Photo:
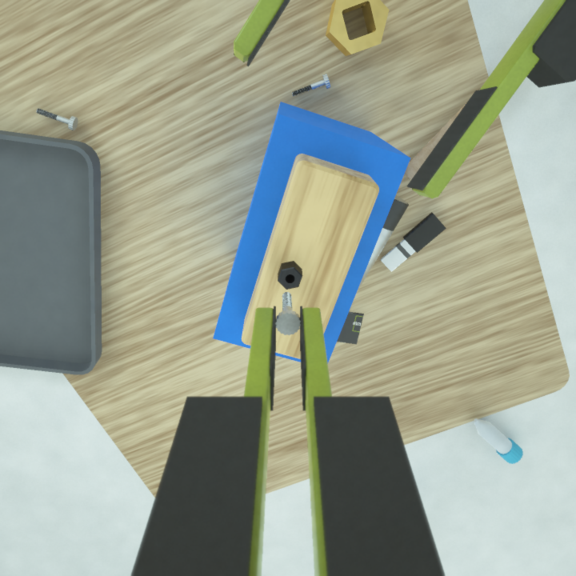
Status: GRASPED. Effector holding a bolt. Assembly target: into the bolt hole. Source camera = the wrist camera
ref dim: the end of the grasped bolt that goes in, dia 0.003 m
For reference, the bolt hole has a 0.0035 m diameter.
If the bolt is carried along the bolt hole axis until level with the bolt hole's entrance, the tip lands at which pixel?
(286, 273)

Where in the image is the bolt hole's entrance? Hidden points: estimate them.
(290, 278)

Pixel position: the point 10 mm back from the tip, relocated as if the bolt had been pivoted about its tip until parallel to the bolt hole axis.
(286, 309)

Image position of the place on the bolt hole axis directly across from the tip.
(290, 301)

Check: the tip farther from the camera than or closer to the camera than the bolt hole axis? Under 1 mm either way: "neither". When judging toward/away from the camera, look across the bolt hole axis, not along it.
closer

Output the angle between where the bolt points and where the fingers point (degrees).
1

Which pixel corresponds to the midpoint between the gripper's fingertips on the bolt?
(287, 324)

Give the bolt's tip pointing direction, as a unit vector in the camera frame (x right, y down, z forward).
[-0.02, -0.39, 0.92]

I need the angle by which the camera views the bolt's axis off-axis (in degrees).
24

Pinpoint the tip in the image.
(286, 295)

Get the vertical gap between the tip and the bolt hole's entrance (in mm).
19.8

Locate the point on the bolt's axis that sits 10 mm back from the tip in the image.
(287, 309)
